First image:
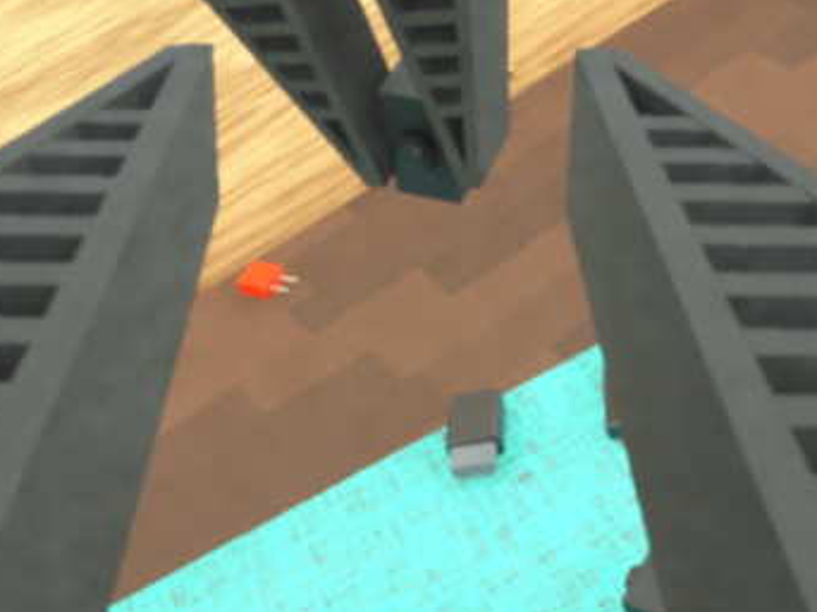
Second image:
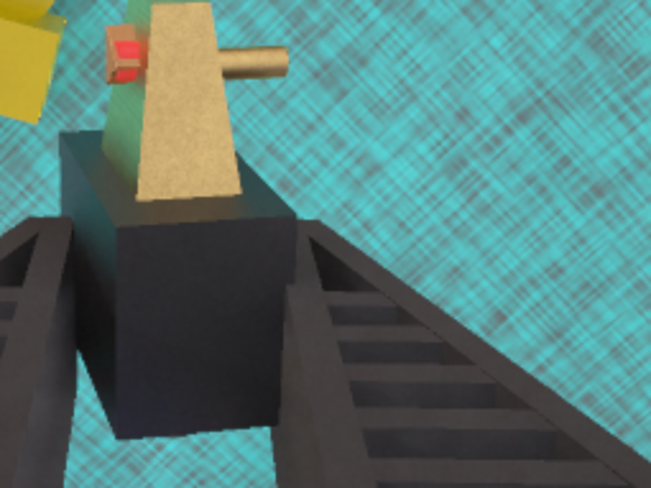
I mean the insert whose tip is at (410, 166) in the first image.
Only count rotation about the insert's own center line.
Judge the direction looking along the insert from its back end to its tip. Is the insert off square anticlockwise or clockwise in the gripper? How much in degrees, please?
13° anticlockwise
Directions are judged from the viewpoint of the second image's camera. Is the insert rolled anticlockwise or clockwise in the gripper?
anticlockwise
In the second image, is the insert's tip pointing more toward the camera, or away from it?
away
